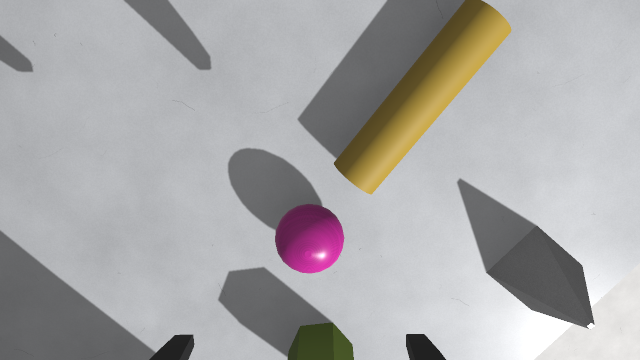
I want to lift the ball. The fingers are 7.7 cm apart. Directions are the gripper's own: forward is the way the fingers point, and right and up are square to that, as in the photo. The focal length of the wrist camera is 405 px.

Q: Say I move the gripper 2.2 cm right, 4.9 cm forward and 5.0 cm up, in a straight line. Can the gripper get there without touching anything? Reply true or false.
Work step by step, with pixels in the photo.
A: Path of the gripper's tip: [299, 339] to [353, 170]
Height above the table: 8.7 cm to 3.8 cm
Nothing is in the way.
Answer: true
